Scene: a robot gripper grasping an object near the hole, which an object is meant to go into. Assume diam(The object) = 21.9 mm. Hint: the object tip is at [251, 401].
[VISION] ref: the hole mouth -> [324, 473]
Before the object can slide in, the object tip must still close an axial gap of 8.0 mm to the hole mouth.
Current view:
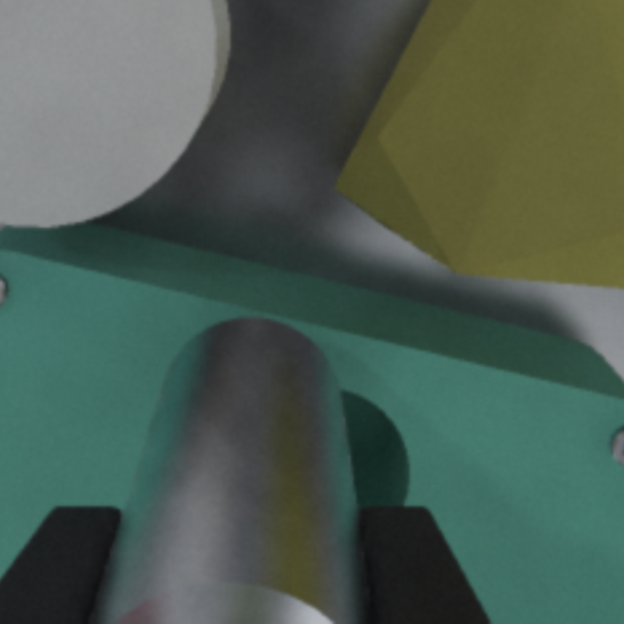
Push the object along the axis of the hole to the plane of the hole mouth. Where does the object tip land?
[253, 376]
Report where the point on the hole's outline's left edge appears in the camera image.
[238, 474]
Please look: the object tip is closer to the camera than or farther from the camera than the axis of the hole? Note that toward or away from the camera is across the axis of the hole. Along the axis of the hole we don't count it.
Closer
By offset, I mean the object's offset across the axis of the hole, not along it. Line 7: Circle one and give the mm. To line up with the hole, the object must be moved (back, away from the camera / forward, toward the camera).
Back, away from the camera, 13 mm
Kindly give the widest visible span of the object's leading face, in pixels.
147
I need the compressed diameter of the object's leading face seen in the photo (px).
146
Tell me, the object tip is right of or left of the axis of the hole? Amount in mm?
9 mm left
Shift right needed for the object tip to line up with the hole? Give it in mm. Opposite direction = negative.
9
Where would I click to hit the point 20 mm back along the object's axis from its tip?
[244, 483]
